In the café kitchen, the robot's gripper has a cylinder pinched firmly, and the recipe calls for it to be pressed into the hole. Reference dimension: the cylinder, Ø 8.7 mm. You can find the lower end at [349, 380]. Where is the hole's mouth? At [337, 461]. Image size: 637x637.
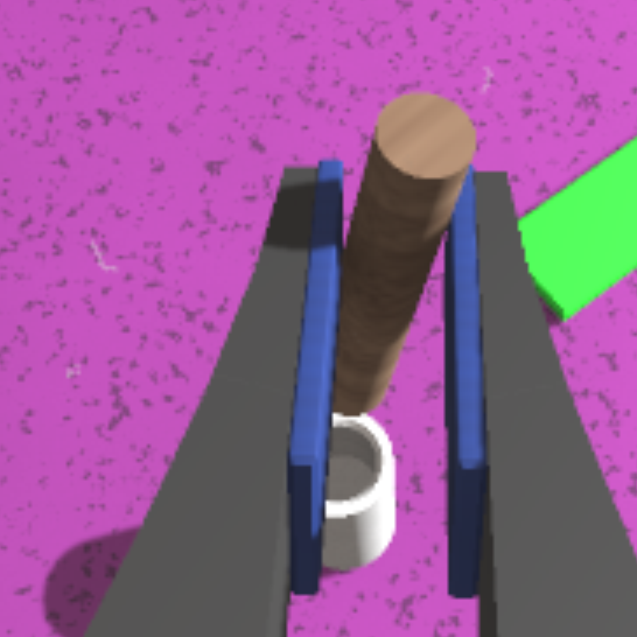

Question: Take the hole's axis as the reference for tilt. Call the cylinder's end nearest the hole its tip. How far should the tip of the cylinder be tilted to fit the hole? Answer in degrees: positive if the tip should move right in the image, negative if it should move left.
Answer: +9.9°
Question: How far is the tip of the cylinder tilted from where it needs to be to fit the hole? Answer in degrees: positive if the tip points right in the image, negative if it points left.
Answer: -9.9°
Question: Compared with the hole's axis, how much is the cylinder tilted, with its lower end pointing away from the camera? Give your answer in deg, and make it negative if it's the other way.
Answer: -1.1
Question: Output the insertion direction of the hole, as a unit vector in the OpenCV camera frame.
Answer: [-0.01, 0.55, 0.83]
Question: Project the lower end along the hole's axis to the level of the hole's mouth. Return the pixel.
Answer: [357, 456]
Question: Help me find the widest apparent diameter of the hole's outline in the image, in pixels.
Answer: 79 px
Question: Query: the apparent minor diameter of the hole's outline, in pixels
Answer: 75 px
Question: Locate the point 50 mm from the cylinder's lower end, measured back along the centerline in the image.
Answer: [426, 135]
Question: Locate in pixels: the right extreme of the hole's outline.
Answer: [376, 455]
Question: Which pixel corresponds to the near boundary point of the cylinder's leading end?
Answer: [354, 416]
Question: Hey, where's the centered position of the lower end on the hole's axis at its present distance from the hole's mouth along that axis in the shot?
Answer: [327, 385]
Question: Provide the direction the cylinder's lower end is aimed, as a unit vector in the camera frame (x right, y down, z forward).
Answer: [-0.17, 0.58, 0.80]
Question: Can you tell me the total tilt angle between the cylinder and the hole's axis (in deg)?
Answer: 9.9°
